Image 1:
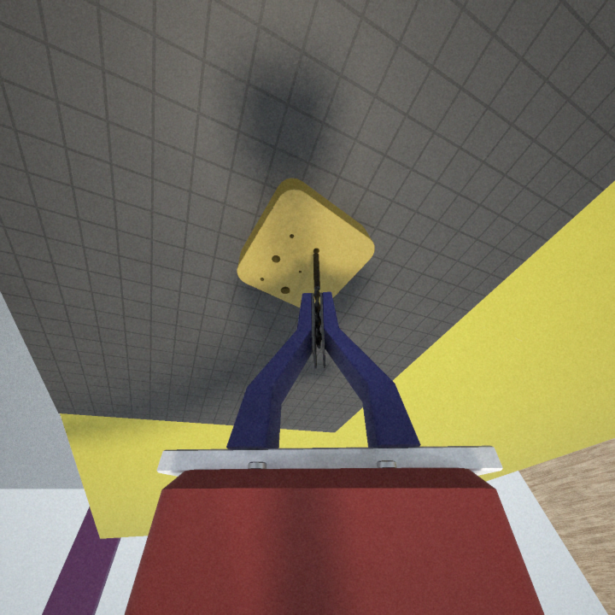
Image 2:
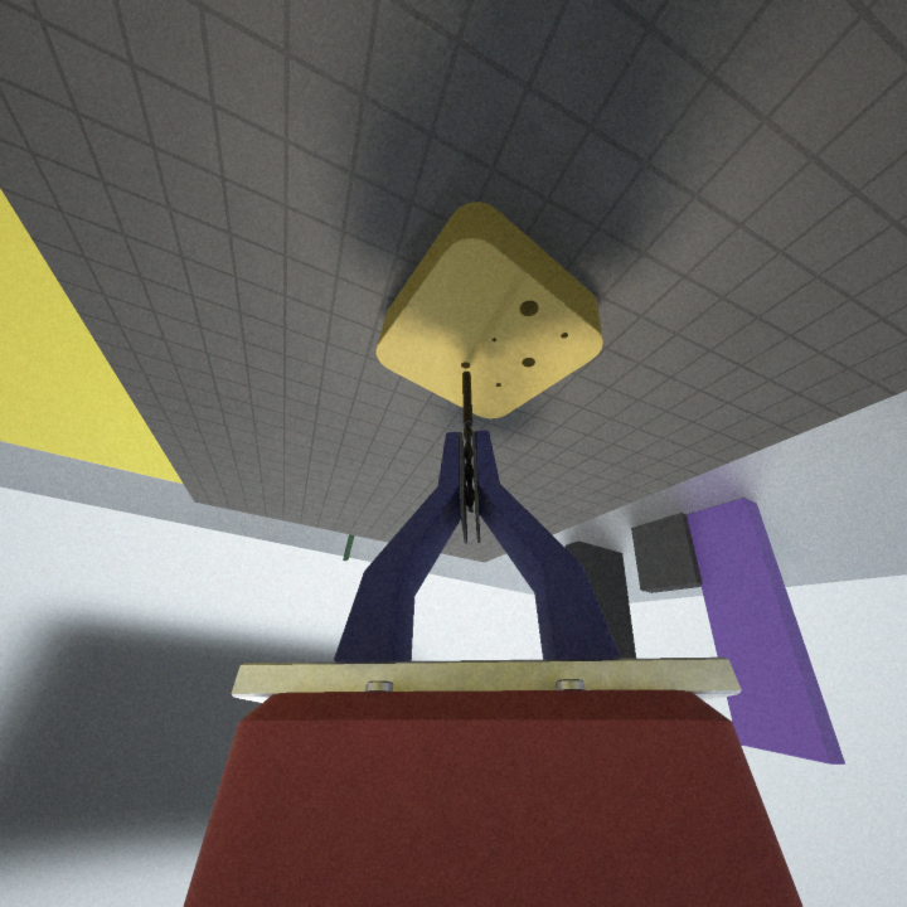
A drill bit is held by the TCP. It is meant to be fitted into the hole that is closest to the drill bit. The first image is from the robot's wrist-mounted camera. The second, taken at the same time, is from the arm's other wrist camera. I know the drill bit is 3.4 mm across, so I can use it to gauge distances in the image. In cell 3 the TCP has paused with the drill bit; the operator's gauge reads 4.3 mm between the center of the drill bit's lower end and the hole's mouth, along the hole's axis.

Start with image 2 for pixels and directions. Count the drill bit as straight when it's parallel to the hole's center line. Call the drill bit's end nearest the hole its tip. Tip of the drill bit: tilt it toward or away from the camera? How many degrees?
Toward, 9°
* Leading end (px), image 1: (316, 254)
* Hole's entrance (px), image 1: (316, 250)
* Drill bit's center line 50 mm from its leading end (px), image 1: (318, 325)
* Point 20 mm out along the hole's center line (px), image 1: (320, 269)
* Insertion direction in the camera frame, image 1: [-0.09, -0.67, 0.74]
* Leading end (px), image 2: (466, 373)
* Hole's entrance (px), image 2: (465, 365)
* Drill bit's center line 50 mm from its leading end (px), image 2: (469, 478)
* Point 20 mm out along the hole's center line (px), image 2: (461, 405)
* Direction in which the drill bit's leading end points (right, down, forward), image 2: [0.00, -0.78, 0.63]
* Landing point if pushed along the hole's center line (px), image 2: (467, 365)
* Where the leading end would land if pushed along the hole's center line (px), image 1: (315, 250)
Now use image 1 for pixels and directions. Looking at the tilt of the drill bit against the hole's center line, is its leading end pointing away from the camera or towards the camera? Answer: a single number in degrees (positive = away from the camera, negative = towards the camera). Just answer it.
-7
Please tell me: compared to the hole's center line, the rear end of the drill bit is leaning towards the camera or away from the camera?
Away
